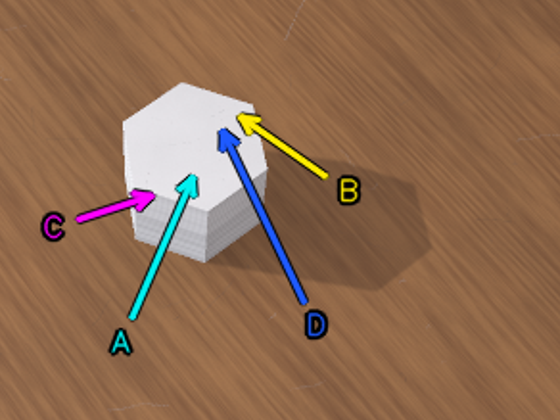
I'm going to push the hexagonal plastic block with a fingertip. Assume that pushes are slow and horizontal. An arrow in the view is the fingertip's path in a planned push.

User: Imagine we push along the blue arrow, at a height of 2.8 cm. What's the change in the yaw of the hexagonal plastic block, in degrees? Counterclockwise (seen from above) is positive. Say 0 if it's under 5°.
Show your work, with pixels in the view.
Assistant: The push goes from (303, 301) to (223, 132).
In the view, it goes mostly up.
The center of mass is at (193, 173). Projected to the push's height, it's at (193, 161).
The push's line passes right of the center of mass.
Pushing up, right of the center of mass, turns it counterclockwise.
Answer: 41
